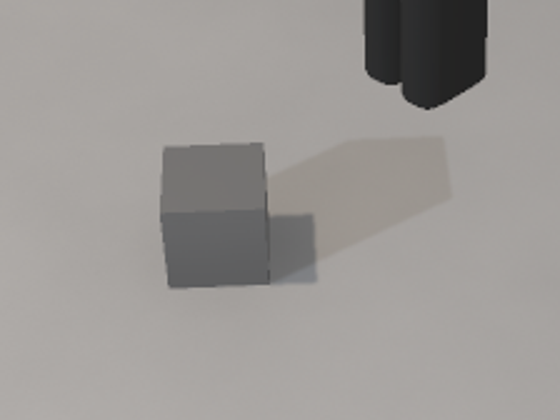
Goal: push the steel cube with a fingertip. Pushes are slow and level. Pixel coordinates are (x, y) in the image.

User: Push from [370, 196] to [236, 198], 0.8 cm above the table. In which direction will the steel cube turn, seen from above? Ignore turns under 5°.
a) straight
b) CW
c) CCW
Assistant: c
